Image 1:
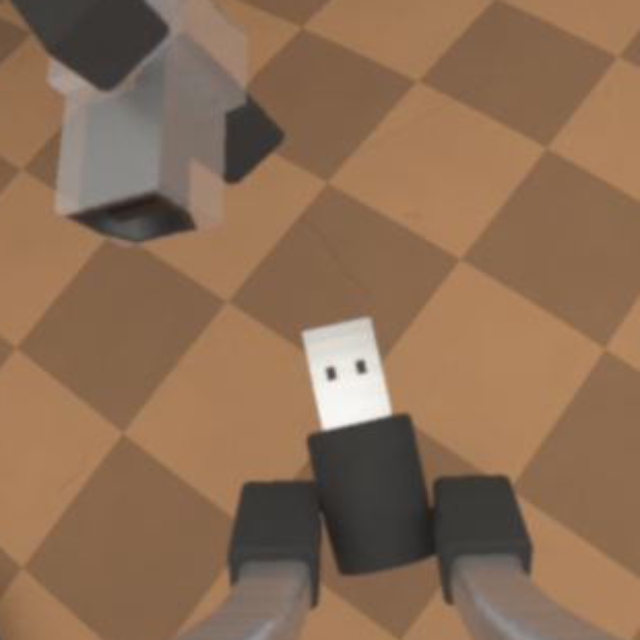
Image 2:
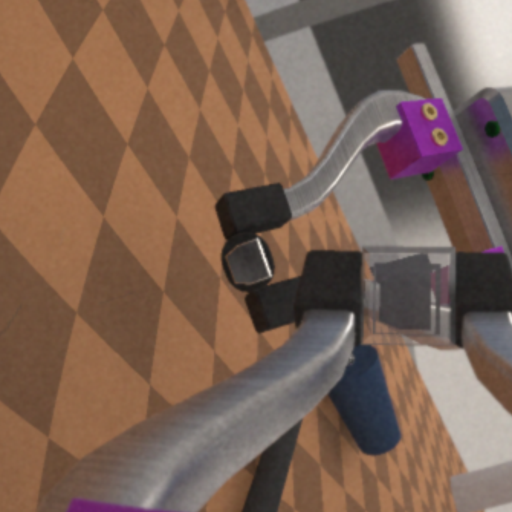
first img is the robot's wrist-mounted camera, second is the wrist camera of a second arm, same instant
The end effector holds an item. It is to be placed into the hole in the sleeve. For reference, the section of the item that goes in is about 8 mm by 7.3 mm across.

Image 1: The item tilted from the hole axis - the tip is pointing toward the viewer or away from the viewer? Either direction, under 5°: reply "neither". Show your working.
If it were straight, the item would be seen about 75° from end-on
It's seen about 84° from end-on
Its tail end leans 84 - 75 = 9° away from the viewer, so its tip points toward the viewer
Answer: toward
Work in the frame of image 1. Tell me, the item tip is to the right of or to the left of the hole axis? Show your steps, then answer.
Tip at [335, 325], hole at [139, 220]
Gap along the axis ≈ 3.9 mm
Pushed straight in, it lands at [335, 295]
Its miss has a component of 194.3 px to the right
Scale that way ≈ 9.34 px/mm
Offset = 194.3 / 9.34 = 20.8 mm
Answer: right
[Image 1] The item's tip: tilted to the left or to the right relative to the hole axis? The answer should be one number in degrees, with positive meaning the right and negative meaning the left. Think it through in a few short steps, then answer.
Tip at [335, 325]
20 mm back along its center line: [371, 488]
If it were straight, that would be at [339, 492]
The difference has a component of 35.0 px to the right
At about 8.38 px/mm, that's 35.0 / 8.38 = 4.2 mm
Its tail end leans asin(4.2 / 20) = 12° that way, so its tip points to the left
Answer: -12
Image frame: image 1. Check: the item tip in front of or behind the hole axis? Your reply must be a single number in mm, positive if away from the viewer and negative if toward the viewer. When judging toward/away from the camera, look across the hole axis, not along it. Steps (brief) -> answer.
Tip at [335, 325], hole at [139, 220]
Gap along the axis ≈ 3.9 mm
Pushed straight in, it lands at [335, 295]
Its miss has a component of 74.8 px away from the viewer
Scale that way ≈ 3.15 px/mm
Offset = 74.8 / 3.15 = 23.7 mm
Answer: 23.7
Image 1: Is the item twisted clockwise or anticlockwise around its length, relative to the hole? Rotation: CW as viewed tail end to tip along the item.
clockwise
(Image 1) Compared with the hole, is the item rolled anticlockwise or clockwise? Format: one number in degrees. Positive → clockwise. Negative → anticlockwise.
21
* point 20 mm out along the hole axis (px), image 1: [132, 431]
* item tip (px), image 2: [247, 263]
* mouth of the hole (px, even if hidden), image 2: [405, 302]
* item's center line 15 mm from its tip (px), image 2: [247, 262]
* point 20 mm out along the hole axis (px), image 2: [403, 305]
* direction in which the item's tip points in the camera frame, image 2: [0.24, -0.02, -0.97]
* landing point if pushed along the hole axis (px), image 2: [242, 261]
